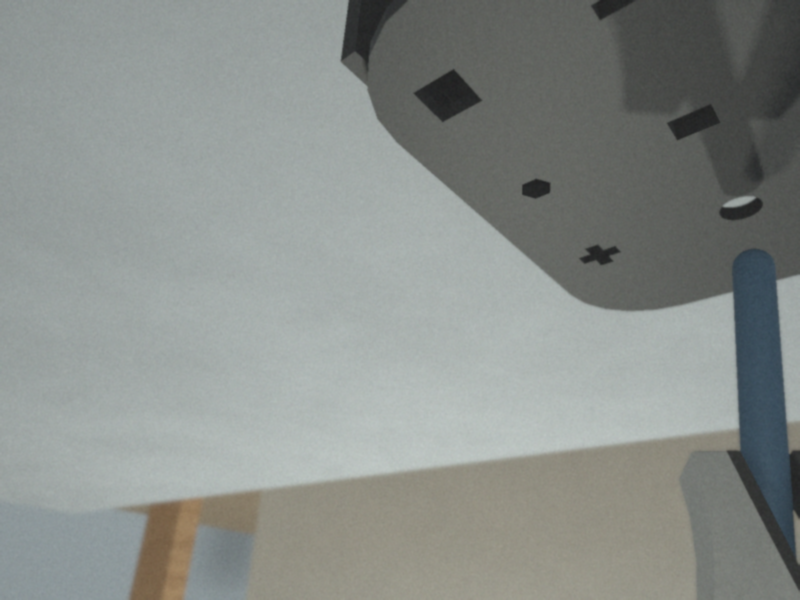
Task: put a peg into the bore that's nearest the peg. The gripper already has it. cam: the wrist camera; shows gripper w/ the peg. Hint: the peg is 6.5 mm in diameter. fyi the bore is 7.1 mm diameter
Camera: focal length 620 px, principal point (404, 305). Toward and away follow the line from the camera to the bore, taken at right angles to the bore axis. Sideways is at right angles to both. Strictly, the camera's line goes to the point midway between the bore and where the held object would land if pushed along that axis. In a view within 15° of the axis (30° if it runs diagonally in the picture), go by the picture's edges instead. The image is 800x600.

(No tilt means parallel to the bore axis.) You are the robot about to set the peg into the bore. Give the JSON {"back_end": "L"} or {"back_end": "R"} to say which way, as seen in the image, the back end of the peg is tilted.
{"back_end": "L"}
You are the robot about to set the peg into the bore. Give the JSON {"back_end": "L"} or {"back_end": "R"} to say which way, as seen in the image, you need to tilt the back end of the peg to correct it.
{"back_end": "R"}
